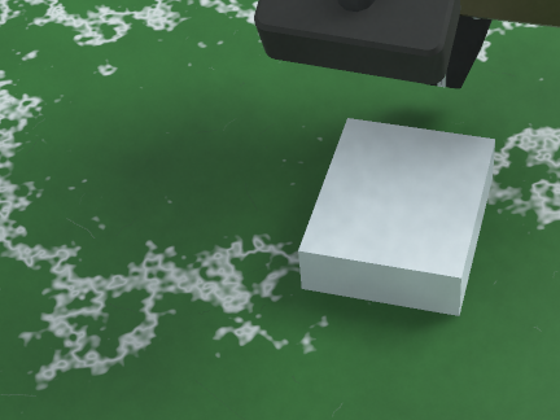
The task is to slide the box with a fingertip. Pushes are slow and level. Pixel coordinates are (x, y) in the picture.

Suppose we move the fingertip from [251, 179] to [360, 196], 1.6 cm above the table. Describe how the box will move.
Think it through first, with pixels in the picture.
In the picture, it goes mostly right.
The center of mass is at [400, 212]. Projected to the push's height, it's at [400, 205].
The push's line passes through the center of mass.
Pushing right, through the center of mass, slides it with almost no turn.
Answer: It slides along with almost no turn.
